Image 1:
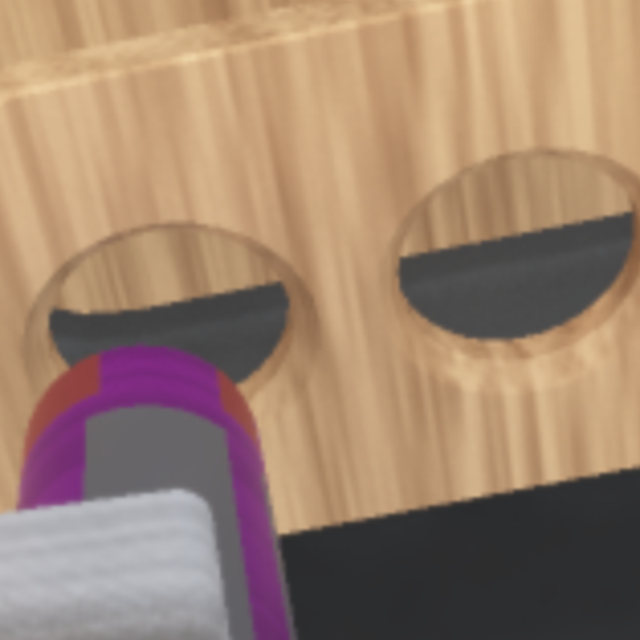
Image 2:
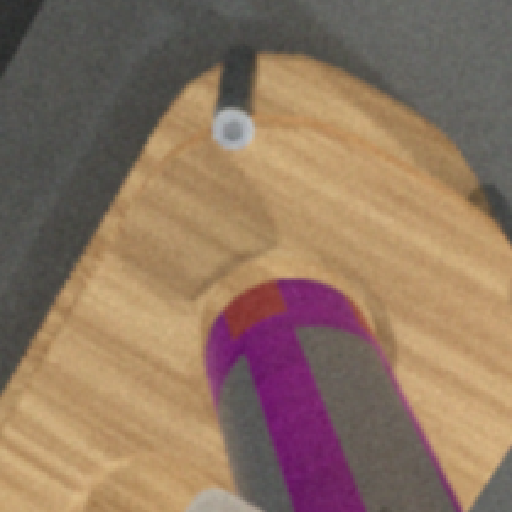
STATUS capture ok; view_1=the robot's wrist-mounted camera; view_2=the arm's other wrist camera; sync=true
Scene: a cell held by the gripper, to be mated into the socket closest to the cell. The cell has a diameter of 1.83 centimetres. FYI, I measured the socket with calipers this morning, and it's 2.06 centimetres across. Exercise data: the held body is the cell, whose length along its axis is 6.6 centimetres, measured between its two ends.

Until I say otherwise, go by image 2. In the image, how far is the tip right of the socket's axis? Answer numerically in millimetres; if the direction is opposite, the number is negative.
0
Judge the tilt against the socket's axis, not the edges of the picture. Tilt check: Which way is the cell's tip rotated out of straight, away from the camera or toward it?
The tip is rotated 7.8° toward the camera.
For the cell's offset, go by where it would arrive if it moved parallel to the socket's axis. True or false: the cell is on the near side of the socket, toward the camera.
True
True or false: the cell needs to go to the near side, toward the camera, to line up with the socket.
False
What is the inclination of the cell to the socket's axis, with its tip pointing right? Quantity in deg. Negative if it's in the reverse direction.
-10.6
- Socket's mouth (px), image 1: (172, 346)
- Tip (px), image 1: (142, 451)
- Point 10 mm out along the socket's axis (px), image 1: (180, 429)
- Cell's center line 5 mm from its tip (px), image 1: (143, 484)
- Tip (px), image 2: (288, 353)
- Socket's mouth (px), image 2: (286, 349)
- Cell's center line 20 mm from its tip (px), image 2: (333, 472)
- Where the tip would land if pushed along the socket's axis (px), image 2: (287, 317)
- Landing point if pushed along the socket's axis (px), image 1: (136, 371)
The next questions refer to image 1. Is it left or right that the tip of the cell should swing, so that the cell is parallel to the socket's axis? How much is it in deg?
Left, 0.6°
